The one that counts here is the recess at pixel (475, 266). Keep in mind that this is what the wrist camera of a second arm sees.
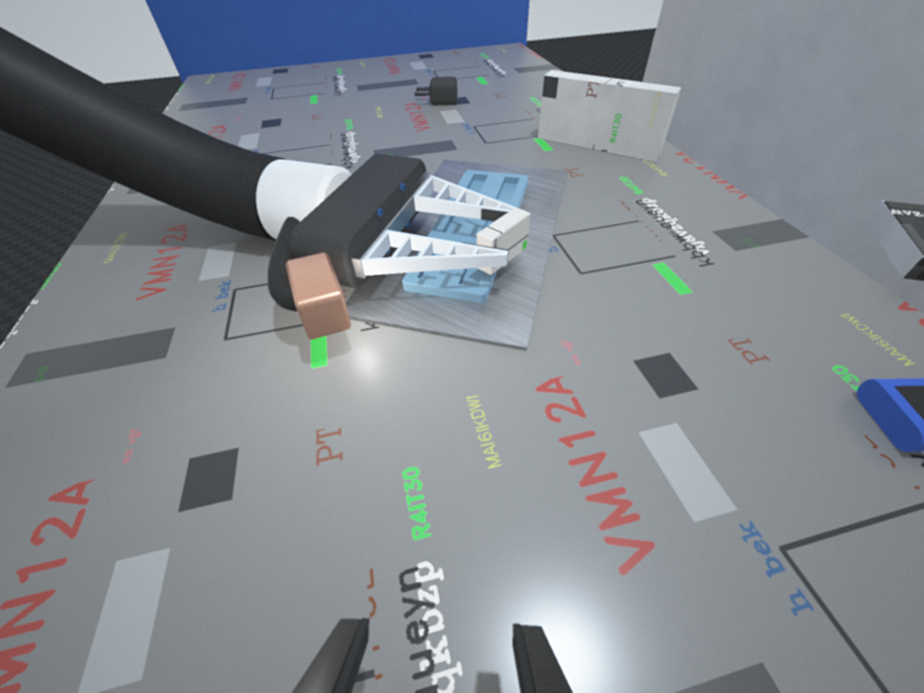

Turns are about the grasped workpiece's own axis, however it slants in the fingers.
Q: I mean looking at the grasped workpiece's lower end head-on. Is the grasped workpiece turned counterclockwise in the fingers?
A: Yes
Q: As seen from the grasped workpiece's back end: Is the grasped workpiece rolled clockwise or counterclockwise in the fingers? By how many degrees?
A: Clockwise, 23 degrees
